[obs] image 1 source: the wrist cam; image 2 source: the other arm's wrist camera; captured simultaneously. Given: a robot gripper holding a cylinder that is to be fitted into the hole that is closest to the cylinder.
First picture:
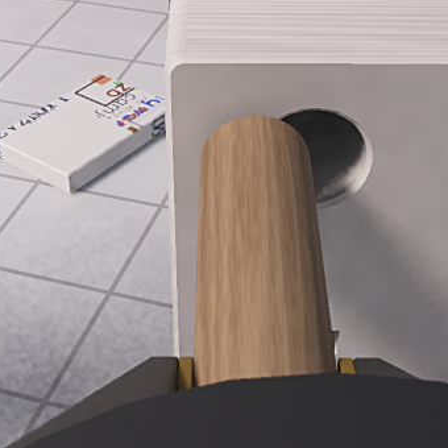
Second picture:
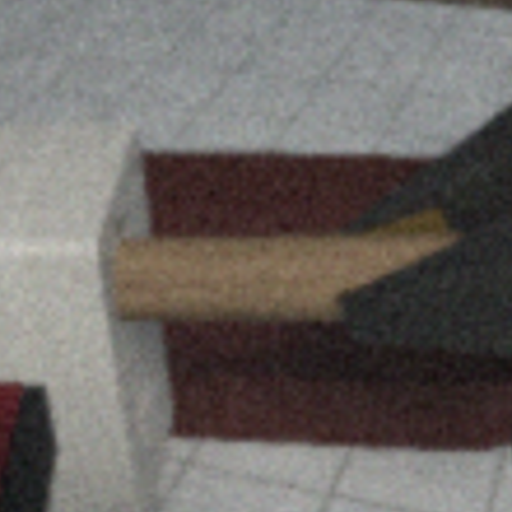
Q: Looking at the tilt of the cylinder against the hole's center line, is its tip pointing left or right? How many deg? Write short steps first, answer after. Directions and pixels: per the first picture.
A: Tip at x=254, y=164
50 mm back along its center line: x=263, y=357
If it were straight, that would be at x=263, y=357
The difference has a component of 0.0 px left
At about 6.85 px/mm, that's 0.0 / 6.85 = 0.0 mm
Its rear end leans asin(0.0 / 50) = 0° that way
So: 0°

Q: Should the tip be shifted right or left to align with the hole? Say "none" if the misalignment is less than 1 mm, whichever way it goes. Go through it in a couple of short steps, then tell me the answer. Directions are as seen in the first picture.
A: Tip at x=254, y=164, hole at x=310, y=162
Gap along the axis ≈ 1.3 mm
Pushed straight in, it lands at x=254, y=160
Its miss has a component of 56.0 px left
Scale that way ≈ 5.37 px/mm
Offset = 56.0 / 5.37 = 10.4 mm
So: Right

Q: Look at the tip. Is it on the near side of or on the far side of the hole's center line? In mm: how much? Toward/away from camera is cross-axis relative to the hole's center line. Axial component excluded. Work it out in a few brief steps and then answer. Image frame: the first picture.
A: The first picture: tip at x=254, y=164, hole at x=310, y=162
The second picture: tip at x=121, y=280, hole at x=123, y=257
Let g be the gap along the axis, d the offset away from the first picture's camera, and s the offset to the right in the first picture
s ≈ -10.4 mm
In the first picture it looks -1.2 mm out along the axis: 0.56 g + 0.83 d + 0.04 s = -1.2
In the second picture it looks -0.5 mm out along the axis: 0.98 g + 0.13 d + 0.15 s = -0.5
Solving: g = 1.3 mm, d = -1.8 mm
So: Near side, 1.8 mm
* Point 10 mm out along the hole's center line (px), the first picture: x=314, y=193
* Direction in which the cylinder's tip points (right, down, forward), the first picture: [0.02, -0.70, 0.71]
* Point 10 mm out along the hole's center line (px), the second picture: x=162, y=257
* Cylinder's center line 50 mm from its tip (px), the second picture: x=325, y=278
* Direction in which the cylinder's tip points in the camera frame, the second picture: [-1.00, 0.01, 0.06]
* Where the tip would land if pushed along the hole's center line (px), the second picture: x=116, y=280
